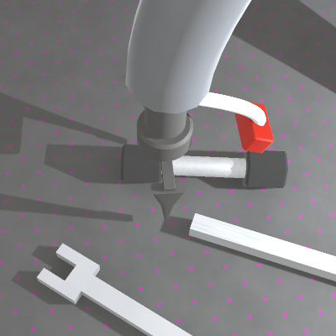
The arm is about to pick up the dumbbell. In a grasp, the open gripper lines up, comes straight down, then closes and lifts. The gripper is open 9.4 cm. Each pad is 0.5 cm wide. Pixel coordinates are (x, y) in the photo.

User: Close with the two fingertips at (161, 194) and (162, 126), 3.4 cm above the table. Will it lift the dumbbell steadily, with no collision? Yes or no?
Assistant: No
